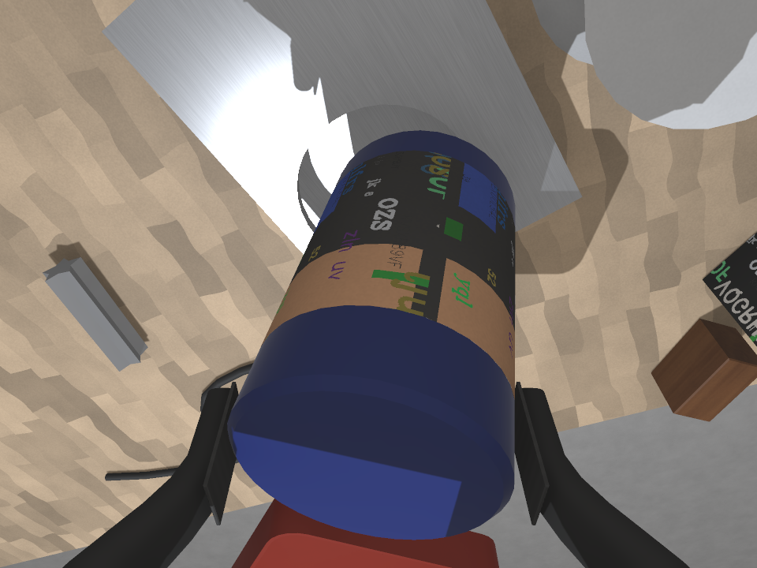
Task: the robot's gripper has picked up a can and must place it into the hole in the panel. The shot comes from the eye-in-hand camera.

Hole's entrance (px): x=385, y=193
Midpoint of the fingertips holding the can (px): x=376, y=402
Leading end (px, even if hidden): x=423, y=211
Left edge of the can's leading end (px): x=343, y=210

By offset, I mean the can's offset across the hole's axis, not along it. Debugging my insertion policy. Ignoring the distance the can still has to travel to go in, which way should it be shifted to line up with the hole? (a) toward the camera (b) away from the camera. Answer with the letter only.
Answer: a
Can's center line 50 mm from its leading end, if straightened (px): x=436, y=306

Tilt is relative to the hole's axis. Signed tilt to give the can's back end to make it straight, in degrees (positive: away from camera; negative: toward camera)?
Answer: -4°

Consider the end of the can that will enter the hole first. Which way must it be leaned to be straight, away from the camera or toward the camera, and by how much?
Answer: Away from the camera, 4°
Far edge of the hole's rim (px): x=393, y=265
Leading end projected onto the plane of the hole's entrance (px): x=420, y=194

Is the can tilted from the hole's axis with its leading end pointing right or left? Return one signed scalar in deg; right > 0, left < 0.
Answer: 11
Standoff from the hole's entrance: 12.3 mm
